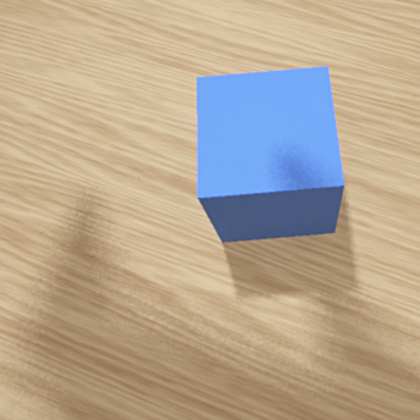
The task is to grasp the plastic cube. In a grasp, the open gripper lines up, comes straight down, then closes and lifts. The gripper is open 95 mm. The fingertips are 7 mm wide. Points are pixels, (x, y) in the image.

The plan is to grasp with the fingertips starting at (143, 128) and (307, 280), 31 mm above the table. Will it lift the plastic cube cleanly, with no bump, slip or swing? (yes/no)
no
